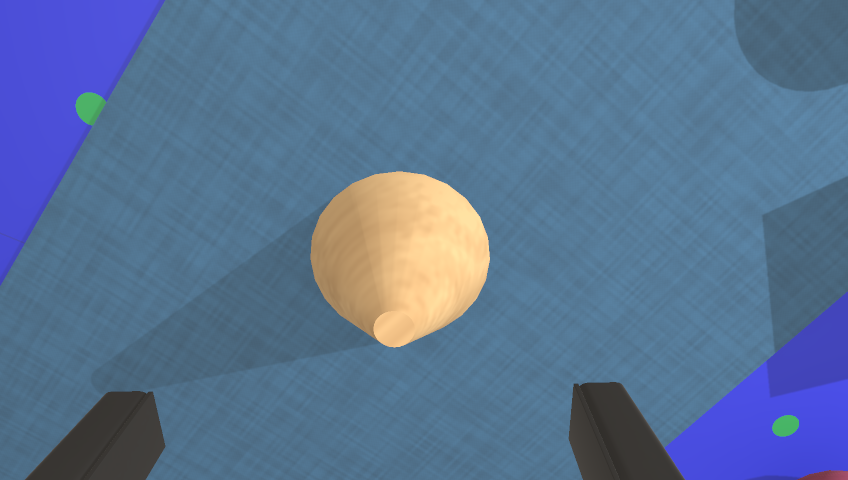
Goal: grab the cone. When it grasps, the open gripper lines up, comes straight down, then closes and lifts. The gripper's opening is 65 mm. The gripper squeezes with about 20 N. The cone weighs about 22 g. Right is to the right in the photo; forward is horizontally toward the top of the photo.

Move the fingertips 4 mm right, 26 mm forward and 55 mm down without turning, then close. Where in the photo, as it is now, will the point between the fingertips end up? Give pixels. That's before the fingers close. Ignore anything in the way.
[401, 167]

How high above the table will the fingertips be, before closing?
26 mm

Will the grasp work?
No.

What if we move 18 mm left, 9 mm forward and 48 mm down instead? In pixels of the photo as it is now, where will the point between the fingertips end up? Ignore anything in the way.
[305, 248]

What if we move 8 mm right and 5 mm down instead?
[415, 393]

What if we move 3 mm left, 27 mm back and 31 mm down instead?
[369, 423]

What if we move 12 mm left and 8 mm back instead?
[293, 456]
